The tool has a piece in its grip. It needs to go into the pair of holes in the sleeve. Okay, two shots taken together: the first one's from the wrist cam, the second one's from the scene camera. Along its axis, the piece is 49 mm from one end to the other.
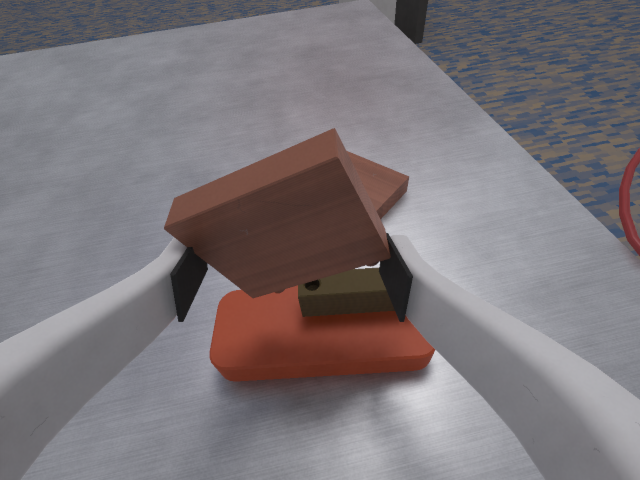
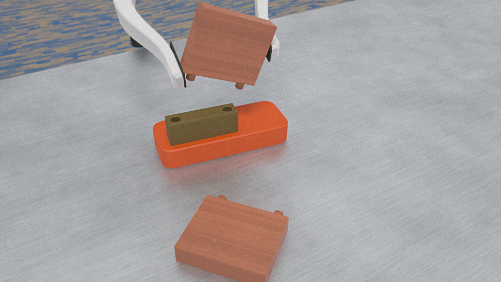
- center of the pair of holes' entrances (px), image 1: [356, 280]
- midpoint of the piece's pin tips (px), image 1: [324, 274]
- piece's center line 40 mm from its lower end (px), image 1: [263, 202]
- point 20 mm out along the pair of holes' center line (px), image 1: [356, 249]
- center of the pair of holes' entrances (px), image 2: [201, 113]
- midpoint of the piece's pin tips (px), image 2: [214, 83]
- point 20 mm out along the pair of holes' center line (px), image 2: [200, 87]
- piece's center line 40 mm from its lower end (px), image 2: [234, 28]
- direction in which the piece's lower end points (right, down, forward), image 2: [-0.35, 0.83, 0.44]
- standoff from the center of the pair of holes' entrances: 16.5 mm
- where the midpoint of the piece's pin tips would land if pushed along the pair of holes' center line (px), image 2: [215, 104]
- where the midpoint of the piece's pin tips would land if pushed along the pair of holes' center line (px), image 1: [327, 297]
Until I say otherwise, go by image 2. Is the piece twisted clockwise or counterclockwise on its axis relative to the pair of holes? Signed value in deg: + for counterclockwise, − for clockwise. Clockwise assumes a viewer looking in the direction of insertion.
0
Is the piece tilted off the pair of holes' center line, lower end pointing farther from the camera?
no
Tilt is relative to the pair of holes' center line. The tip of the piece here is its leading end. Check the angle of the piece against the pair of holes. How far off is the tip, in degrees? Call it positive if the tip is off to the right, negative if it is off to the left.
-20°
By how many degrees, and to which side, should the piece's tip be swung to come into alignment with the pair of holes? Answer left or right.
20 degrees, right
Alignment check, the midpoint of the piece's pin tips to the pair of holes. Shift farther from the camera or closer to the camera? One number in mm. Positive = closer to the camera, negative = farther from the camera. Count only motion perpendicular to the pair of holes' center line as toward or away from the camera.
10.3
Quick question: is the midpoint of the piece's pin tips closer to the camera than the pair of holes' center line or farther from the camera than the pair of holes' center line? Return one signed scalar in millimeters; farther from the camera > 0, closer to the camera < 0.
10.3
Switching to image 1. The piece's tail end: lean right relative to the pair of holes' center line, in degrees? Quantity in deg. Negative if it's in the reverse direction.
-21
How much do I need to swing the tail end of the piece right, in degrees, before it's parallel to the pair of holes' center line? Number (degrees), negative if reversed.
21
